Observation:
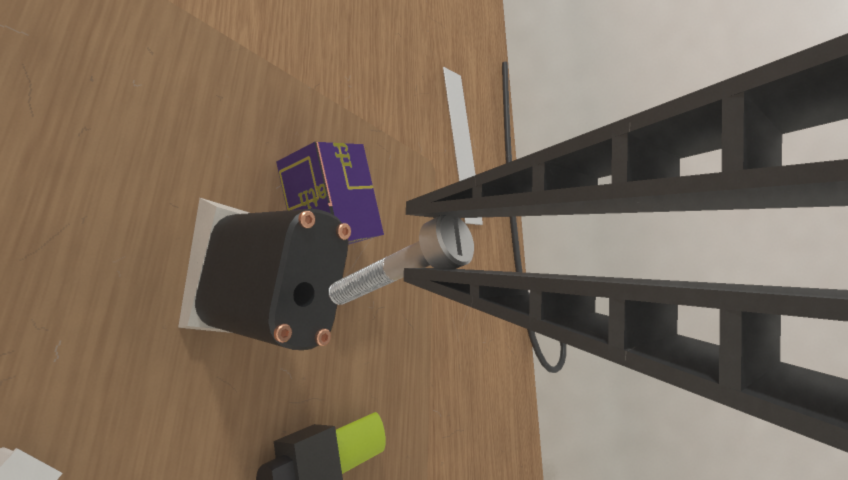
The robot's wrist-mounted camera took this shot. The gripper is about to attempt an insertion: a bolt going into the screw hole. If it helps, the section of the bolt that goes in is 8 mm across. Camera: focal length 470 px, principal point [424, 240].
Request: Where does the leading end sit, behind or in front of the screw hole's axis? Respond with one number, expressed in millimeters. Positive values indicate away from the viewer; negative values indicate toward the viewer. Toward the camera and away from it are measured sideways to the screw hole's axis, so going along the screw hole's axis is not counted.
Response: 5
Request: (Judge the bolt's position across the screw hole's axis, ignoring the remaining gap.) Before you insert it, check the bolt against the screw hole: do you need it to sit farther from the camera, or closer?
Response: Closer
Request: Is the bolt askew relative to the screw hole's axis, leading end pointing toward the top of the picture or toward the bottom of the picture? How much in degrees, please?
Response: 20 degrees down
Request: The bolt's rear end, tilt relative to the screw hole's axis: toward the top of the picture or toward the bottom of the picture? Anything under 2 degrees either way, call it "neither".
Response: Up
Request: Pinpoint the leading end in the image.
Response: [337, 293]
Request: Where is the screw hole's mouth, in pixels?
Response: [304, 294]
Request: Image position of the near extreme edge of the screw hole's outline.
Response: [293, 293]
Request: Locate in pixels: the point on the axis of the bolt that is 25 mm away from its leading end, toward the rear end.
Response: [385, 271]
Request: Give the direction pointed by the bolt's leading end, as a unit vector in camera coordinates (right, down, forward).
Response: [-0.70, 0.35, 0.62]
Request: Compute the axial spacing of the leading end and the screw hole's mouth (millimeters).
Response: 13
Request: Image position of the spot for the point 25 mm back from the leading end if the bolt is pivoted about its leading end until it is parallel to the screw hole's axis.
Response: [388, 300]
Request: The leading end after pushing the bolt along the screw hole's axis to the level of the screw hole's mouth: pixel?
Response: [315, 291]
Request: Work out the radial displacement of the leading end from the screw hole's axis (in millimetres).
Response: 5
